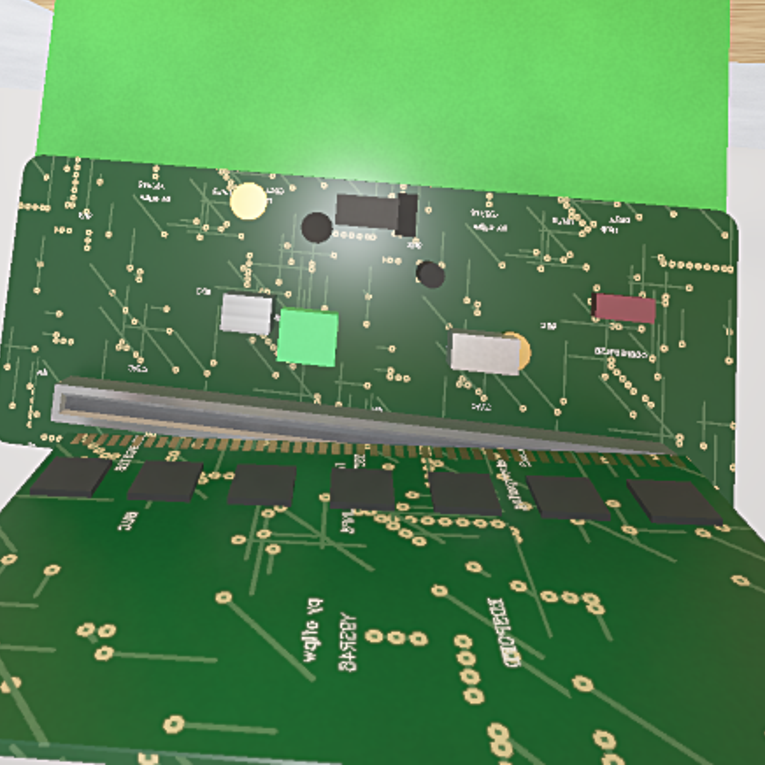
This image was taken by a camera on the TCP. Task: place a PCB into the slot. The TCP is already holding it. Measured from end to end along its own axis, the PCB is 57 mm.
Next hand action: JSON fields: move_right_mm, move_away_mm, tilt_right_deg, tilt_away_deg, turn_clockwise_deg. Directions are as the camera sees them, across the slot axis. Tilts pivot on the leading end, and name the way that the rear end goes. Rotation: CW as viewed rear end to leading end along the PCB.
{"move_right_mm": -2.0, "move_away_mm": -0.7, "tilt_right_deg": 0, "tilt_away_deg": -10, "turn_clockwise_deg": 4}
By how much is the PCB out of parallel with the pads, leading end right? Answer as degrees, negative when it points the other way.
0
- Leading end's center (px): [365, 447]
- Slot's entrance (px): [352, 437]
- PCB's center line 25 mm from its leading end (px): [367, 543]
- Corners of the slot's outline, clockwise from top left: [75, 398], [653, 465], [652, 480], [74, 411]
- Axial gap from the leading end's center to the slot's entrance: 3.0 mm
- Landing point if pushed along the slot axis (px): [364, 442]
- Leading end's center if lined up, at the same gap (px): [352, 443]
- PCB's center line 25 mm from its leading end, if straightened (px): [366, 507]
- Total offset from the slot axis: 2.1 mm
